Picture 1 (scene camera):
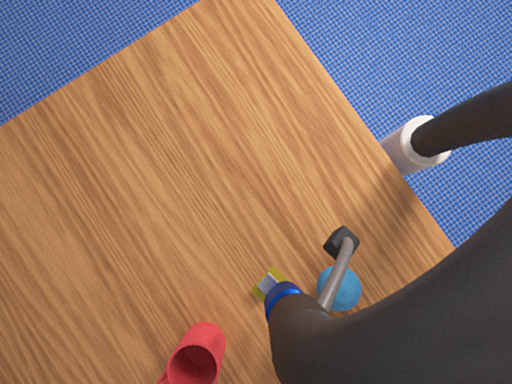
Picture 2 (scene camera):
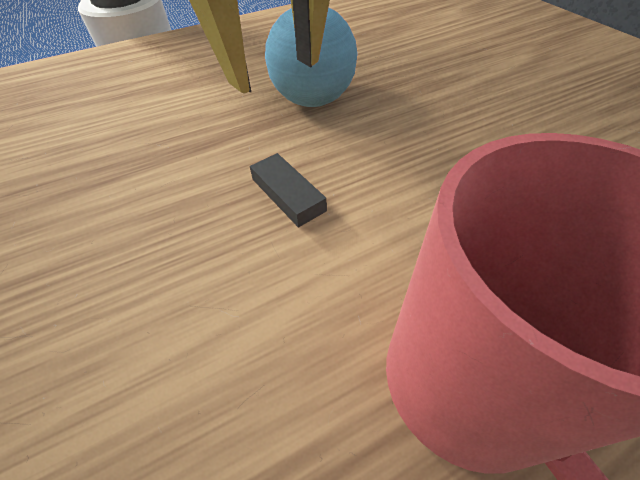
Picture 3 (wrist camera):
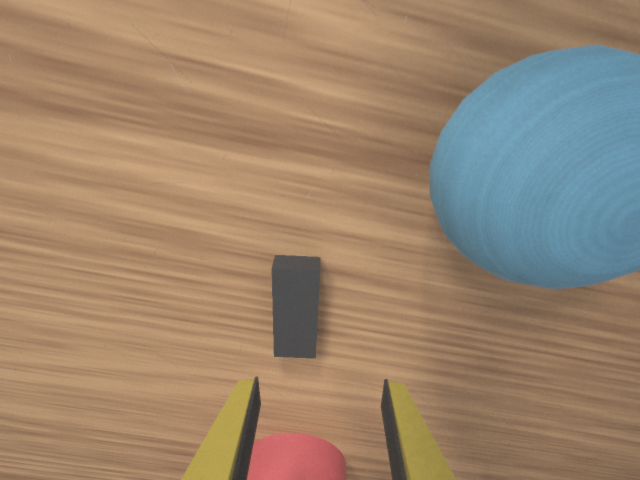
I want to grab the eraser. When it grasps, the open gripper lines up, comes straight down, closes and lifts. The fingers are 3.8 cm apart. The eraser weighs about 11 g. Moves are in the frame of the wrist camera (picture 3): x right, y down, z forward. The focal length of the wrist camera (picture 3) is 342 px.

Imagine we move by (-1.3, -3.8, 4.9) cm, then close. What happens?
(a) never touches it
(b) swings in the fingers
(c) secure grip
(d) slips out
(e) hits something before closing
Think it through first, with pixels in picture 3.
Open fingertips: (250, 260) and (334, 261)
Their height above the table: 0.8 cm
Way in: clear.
The fingers overlap it by 0.4 cm from their tips.
Width at the pads: 2.0 cm
Once gripped, the pads press on it head-on.
Weight: about 11 g
Center of mass: (296, 309), 2.6 cm horizontally from the middle of where it's gripped
The pads can hold that.
Answer: c
